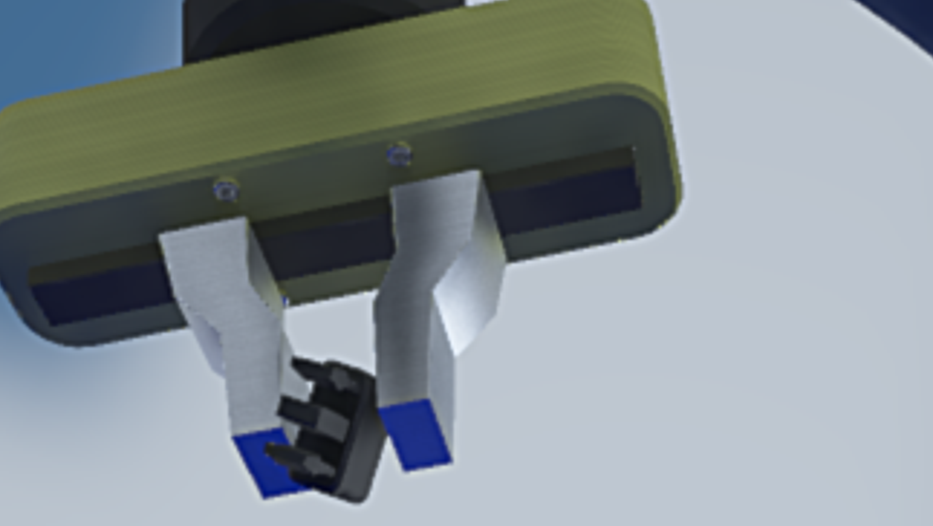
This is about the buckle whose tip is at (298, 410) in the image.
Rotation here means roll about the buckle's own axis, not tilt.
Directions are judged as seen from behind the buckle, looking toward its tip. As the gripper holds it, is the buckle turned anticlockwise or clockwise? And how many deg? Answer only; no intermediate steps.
Anticlockwise, 28.5°

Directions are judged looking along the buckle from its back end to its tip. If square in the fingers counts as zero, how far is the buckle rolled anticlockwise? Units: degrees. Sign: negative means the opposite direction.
28.5
